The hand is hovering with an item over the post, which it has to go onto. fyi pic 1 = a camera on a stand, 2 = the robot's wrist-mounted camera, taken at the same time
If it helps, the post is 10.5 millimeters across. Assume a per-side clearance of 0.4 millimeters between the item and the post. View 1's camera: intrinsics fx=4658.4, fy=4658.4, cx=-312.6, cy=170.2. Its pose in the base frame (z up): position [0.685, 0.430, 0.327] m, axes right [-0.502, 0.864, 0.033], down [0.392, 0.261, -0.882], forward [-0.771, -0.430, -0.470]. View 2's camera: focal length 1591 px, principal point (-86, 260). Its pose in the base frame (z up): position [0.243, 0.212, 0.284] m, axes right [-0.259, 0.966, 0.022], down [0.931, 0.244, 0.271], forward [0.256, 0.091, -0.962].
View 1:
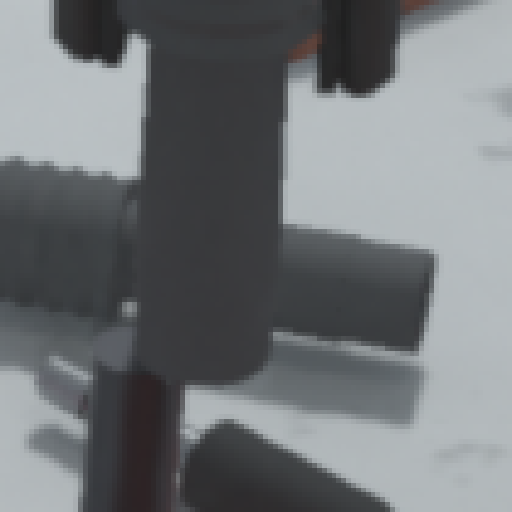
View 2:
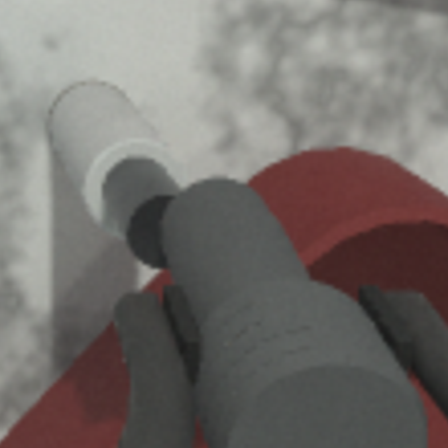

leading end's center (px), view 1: (201, 348)
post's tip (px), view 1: (140, 350)
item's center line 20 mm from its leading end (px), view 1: (210, 192)
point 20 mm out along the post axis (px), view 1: (155, 184)
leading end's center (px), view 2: (214, 228)
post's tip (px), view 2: (165, 232)
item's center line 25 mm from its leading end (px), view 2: (251, 303)
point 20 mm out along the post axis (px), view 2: (194, 273)
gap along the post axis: 0.09 cm
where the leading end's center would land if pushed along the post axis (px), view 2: (213, 226)
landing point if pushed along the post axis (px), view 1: (201, 356)
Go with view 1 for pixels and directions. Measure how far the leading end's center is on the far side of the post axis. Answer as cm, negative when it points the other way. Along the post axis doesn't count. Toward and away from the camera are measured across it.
-0.01
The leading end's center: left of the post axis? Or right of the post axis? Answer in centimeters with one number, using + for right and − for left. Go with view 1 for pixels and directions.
0.64
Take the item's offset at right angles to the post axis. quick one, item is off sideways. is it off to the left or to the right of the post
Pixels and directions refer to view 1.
to the right
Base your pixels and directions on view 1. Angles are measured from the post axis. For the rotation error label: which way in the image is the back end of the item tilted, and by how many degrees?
Left, 2°
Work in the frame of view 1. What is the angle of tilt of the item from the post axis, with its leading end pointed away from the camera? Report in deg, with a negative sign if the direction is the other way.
6
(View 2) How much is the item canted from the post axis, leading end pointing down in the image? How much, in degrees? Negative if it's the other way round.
-6
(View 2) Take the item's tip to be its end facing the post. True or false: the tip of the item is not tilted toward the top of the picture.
False
